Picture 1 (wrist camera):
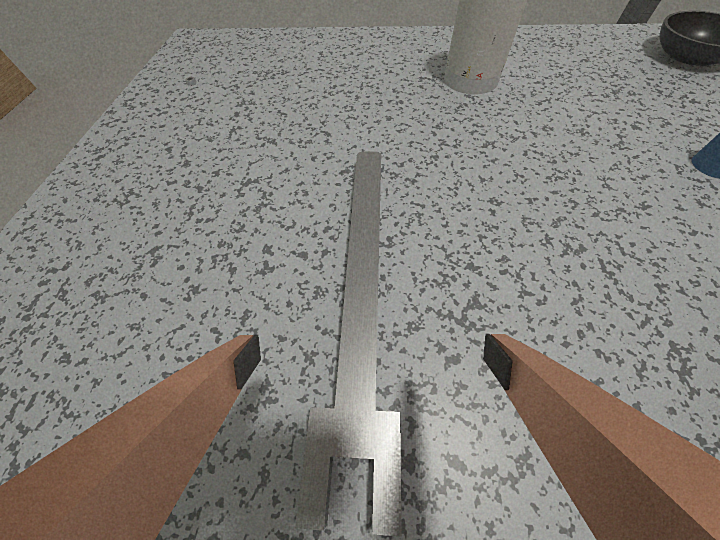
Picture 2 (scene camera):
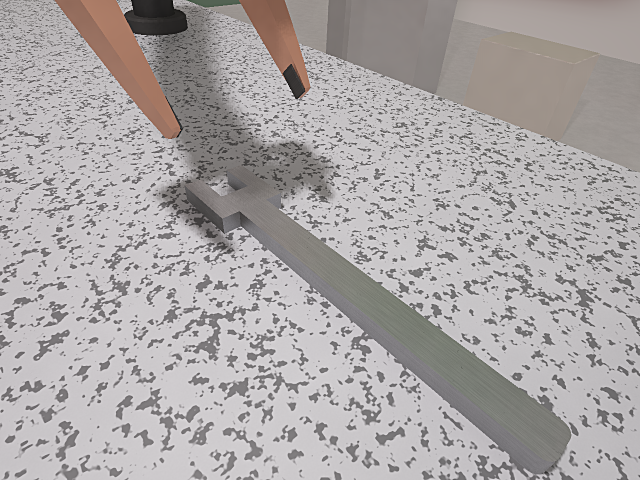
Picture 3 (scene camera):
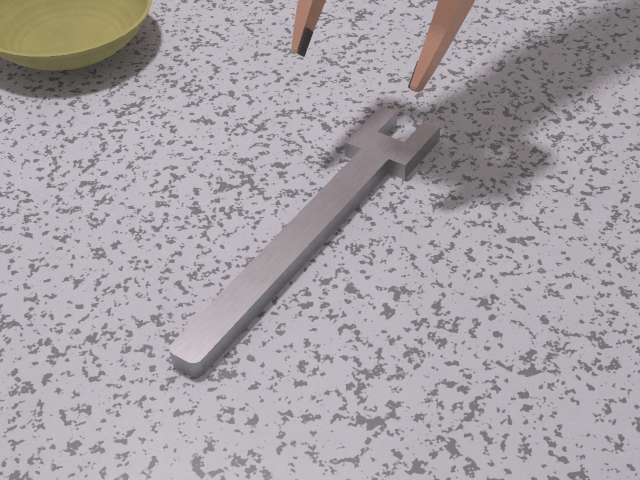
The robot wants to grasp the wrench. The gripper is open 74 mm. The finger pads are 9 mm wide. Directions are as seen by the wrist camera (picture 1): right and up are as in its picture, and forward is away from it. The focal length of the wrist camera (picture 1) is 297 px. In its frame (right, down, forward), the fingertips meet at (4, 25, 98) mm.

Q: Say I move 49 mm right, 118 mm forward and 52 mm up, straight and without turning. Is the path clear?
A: No

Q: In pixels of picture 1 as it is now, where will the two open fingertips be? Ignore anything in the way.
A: (381, 233) and (484, 232)

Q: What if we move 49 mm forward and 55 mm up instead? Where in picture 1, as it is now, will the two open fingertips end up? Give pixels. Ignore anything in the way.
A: (293, 210) and (442, 208)

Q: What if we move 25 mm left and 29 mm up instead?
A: (185, 260) and (407, 257)
